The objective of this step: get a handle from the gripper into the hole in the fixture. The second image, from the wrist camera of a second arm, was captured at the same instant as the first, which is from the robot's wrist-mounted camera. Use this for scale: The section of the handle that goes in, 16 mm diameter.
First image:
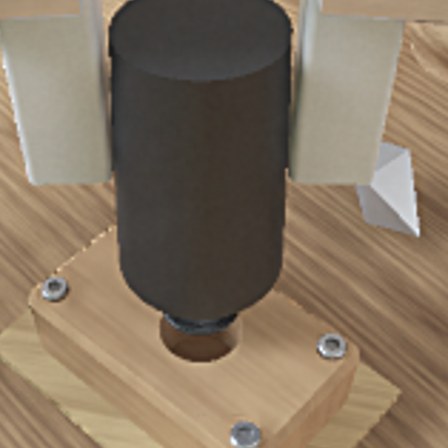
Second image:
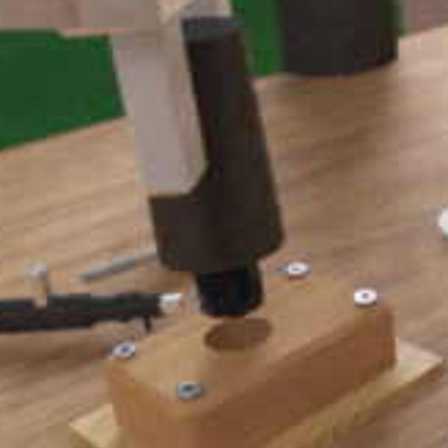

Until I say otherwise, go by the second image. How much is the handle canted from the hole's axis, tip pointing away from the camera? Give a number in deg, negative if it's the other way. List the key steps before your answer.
If it were straight, the handle would be seen about 64° from end-on
It's seen about 64° from end-on
Its rear end leans 64 - 64 = 0°
Final answer: 0
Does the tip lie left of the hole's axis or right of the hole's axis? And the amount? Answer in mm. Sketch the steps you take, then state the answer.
Tip at (232, 304), hole at (238, 333)
Gap along the axis ≈ 7.8 mm
Pushed straight in, it lands at (238, 333)
Its miss has a component of 0.0 px right
Scale that way ≈ 4.26 px/mm
Offset = 0.0 / 4.26 = 0.0 mm
Final answer: 0.0 mm
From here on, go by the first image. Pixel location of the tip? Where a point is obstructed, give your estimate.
(200, 304)
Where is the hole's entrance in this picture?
(200, 327)
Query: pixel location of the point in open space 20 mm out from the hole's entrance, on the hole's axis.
(200, 264)
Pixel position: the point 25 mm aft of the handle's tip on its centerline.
(200, 216)
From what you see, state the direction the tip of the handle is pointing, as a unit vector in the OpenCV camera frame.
[0.00, 0.51, 0.86]
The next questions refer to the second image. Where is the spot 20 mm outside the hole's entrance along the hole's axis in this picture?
(224, 257)
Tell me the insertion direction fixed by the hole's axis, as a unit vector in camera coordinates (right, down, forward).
[0.10, 0.89, 0.45]
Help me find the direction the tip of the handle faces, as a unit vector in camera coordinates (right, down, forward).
[0.10, 0.89, 0.45]
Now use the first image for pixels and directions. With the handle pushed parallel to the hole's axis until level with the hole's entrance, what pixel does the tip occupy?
(200, 327)
